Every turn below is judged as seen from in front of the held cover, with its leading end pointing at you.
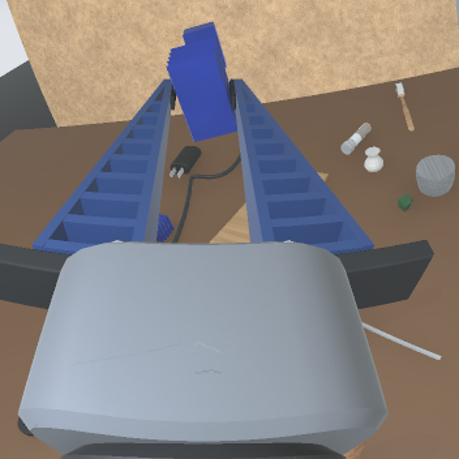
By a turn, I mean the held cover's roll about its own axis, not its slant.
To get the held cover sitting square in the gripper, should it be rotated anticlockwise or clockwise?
Anticlockwise
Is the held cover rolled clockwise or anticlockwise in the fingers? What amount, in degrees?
17° clockwise
